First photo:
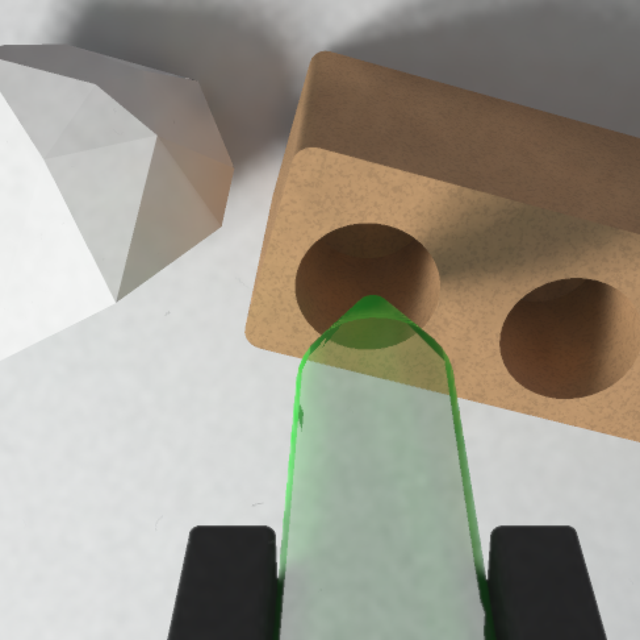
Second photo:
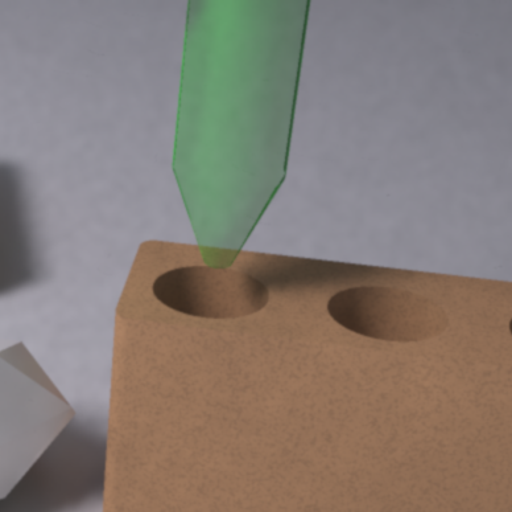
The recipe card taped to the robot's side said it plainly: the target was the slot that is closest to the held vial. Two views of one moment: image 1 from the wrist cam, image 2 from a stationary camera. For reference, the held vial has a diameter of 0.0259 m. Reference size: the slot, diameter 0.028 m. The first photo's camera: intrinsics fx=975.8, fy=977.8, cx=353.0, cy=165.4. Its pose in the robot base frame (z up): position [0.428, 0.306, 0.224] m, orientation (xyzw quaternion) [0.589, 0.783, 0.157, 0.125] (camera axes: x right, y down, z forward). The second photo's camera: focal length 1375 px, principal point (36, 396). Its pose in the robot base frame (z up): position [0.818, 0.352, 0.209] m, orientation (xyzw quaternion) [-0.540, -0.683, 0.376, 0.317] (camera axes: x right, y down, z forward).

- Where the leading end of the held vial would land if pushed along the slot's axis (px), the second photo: (214, 291)
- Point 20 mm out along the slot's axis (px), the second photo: (218, 214)
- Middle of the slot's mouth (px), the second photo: (210, 291)
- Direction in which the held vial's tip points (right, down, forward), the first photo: [0.00, -0.39, 0.92]
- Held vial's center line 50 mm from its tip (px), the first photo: (379, 502)
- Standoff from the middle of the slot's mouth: 8 mm
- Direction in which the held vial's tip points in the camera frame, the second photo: [-0.04, 0.86, 0.52]
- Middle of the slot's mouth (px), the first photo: (367, 288)
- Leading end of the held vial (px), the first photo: (372, 310)
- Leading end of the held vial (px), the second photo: (217, 262)
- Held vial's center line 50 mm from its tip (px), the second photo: (242, 54)
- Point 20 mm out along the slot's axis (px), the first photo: (367, 346)
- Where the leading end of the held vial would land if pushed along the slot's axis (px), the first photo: (372, 289)

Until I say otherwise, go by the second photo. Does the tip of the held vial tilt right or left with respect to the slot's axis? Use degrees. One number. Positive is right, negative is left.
-1
